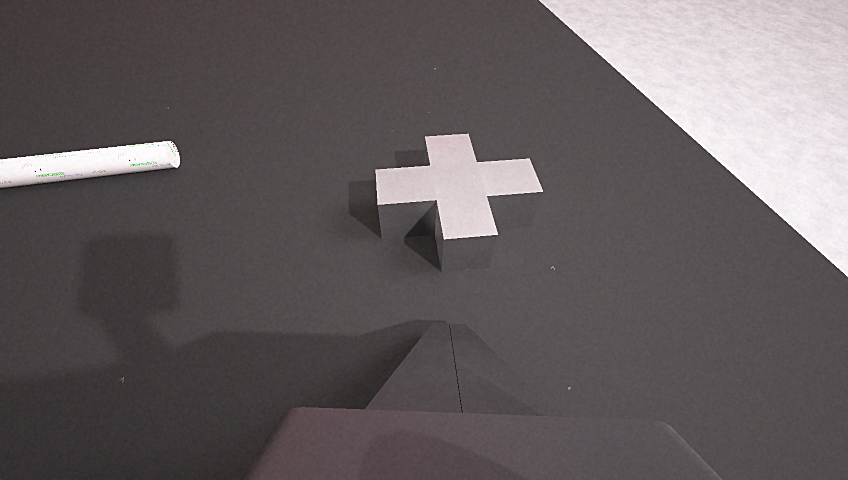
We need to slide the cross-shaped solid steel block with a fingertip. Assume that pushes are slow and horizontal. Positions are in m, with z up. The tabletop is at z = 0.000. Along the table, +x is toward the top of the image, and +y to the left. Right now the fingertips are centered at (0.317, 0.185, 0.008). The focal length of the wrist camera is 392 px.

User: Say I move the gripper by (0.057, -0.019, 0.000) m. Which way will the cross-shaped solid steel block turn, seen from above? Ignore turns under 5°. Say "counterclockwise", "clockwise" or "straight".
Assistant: counterclockwise

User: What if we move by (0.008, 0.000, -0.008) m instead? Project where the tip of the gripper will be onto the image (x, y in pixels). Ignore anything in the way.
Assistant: (448, 322)

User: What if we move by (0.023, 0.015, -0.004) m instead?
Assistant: (415, 289)

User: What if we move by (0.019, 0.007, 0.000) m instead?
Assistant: (433, 294)
